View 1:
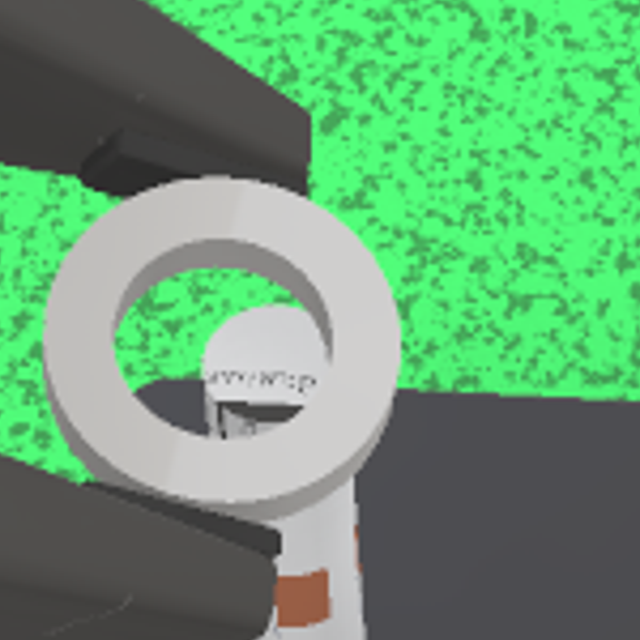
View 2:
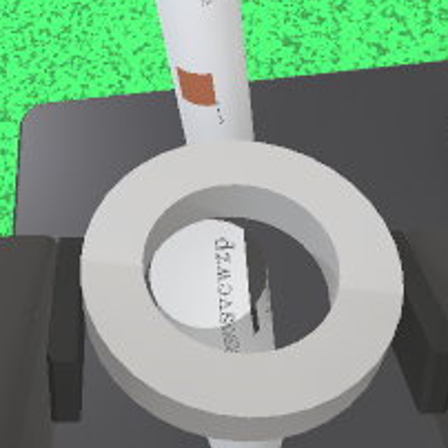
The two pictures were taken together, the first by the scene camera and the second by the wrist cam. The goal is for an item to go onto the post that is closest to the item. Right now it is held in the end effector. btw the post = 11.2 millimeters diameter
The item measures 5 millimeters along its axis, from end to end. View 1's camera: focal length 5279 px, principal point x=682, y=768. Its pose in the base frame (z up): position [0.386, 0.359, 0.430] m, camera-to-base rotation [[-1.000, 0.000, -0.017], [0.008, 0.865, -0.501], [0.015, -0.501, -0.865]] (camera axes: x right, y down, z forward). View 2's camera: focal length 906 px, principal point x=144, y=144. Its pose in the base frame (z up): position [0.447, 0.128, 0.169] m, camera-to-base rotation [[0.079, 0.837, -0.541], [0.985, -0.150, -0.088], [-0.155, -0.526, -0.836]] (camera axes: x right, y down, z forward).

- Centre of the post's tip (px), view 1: x=273, y=363
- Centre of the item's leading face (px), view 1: x=219, y=365
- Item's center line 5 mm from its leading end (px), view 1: x=223, y=338
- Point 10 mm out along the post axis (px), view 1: x=266, y=289
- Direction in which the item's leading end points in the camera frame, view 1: [-0.13, 0.35, 0.93]
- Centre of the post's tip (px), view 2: x=207, y=272
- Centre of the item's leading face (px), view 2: x=235, y=293
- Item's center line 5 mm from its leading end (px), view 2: x=240, y=263
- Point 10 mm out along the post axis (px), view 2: x=196, y=224
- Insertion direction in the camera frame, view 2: [0.15, 0.53, 0.84]
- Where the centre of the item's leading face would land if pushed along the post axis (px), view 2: x=238, y=307
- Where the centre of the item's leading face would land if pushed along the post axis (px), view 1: x=222, y=389
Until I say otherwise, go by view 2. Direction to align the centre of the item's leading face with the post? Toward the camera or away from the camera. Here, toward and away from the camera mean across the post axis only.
Away
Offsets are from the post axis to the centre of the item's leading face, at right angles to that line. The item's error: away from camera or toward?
Toward the camera.
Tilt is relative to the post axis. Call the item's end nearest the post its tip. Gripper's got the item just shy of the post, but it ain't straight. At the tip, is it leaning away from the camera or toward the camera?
Toward
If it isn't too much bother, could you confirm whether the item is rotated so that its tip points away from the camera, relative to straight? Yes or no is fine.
No
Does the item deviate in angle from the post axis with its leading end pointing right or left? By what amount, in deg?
Left, 10 degrees
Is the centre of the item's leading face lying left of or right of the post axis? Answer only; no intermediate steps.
Right
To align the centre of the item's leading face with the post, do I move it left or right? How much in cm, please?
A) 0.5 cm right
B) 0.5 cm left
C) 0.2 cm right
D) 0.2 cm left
D
